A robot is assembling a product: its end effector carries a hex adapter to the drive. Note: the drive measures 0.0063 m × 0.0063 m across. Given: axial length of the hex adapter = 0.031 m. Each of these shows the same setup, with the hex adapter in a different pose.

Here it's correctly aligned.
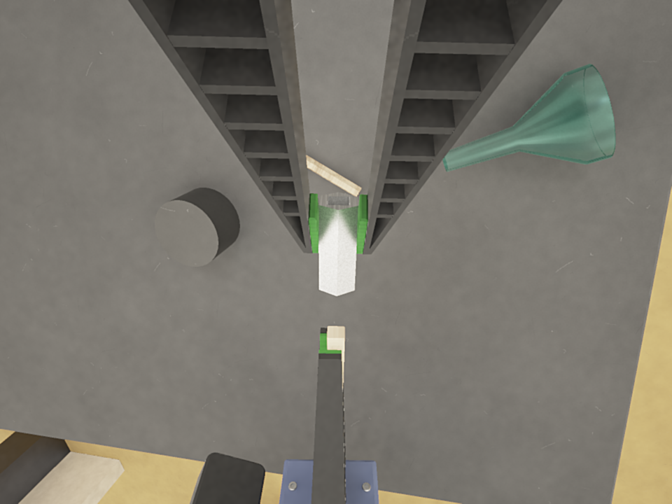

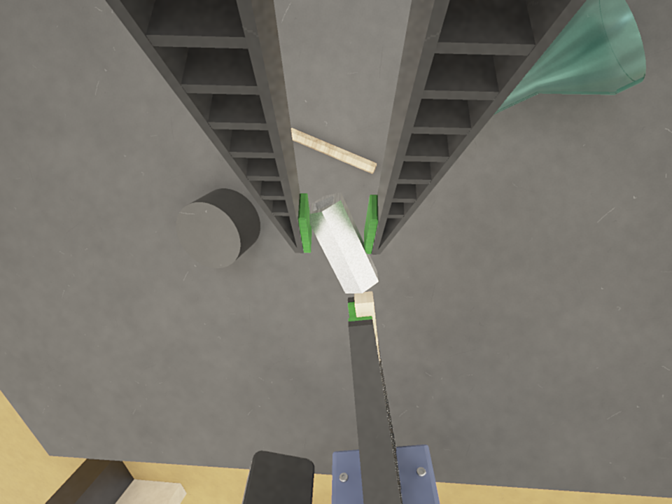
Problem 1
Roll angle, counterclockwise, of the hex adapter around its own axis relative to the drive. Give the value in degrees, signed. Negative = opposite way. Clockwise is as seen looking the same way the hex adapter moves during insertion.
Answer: 0
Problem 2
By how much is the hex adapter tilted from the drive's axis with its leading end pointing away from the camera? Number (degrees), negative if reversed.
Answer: -2
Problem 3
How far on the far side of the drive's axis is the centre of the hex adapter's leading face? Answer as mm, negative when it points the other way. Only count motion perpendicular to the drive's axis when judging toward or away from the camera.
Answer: 0.2
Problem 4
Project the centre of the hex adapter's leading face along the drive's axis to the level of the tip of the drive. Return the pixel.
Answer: (363, 297)
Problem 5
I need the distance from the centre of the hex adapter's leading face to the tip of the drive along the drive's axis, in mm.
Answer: 6.1
